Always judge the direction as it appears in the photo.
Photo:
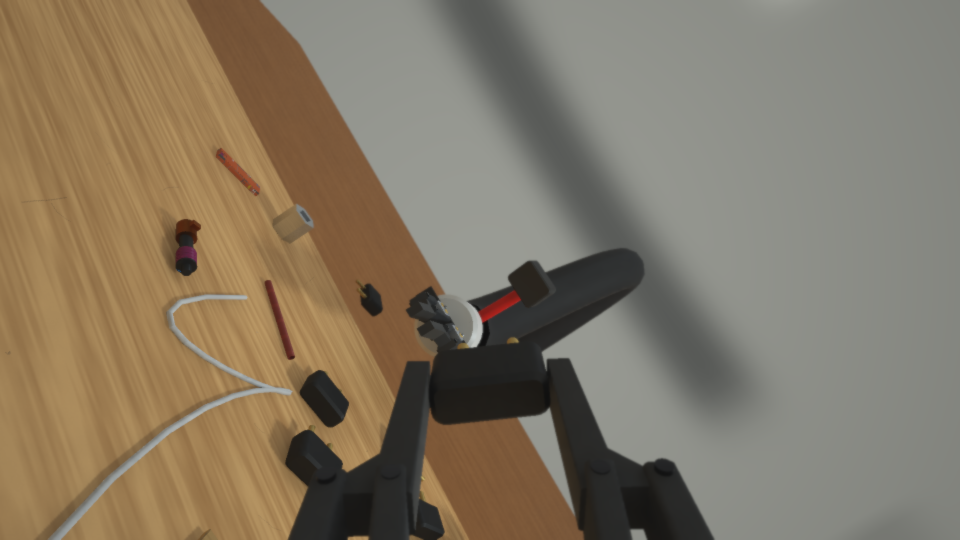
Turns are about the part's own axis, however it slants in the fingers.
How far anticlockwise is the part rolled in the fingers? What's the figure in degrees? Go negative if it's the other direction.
6
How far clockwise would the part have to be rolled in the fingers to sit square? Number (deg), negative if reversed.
6
